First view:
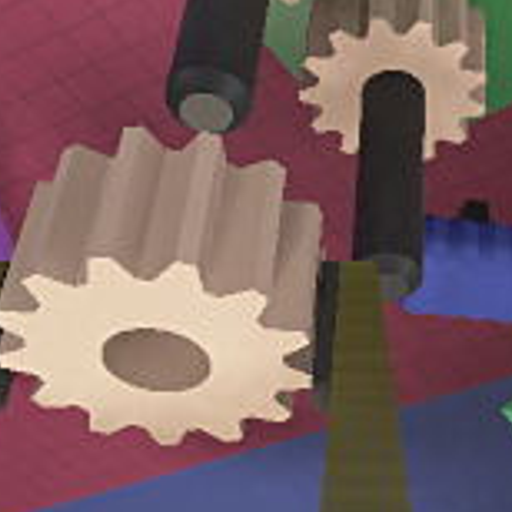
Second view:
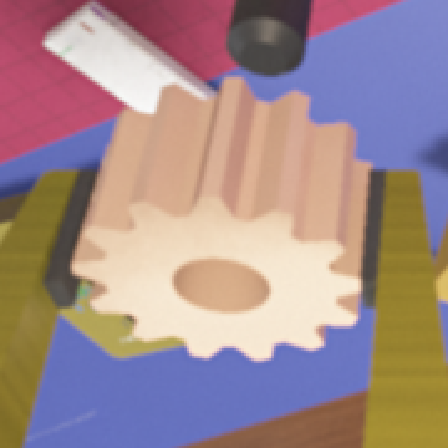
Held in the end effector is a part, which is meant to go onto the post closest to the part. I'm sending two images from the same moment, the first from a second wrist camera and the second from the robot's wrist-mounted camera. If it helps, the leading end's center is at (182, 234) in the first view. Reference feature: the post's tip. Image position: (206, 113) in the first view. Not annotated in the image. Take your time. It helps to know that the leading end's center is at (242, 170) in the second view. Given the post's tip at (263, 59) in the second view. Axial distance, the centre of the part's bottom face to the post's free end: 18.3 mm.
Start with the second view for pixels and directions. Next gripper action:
It's lined up and straight, so push it straight on.
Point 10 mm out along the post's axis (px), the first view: (193, 176)
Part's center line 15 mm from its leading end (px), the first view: (157, 353)
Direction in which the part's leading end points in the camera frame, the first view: [0.01, -0.76, 0.65]
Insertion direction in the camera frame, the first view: [0.00, -0.76, 0.65]
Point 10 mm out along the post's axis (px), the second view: (252, 117)
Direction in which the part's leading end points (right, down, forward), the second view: [-0.01, -0.76, 0.65]
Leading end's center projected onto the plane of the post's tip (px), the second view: (263, 59)
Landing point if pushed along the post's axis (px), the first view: (206, 113)
